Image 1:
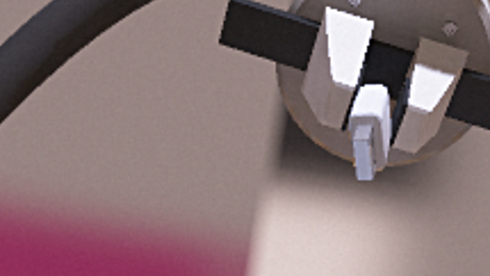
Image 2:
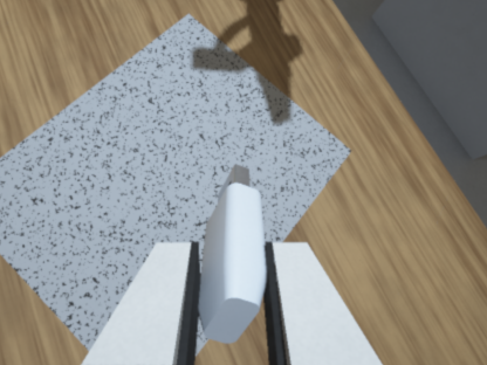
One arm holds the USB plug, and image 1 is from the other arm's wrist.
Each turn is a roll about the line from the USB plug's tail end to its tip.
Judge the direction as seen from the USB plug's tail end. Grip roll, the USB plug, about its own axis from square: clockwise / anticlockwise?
clockwise
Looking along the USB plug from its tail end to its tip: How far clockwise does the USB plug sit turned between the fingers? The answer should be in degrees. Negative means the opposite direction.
24
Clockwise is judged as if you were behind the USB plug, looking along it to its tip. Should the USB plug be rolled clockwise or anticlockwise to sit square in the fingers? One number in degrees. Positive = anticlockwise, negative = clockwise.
24
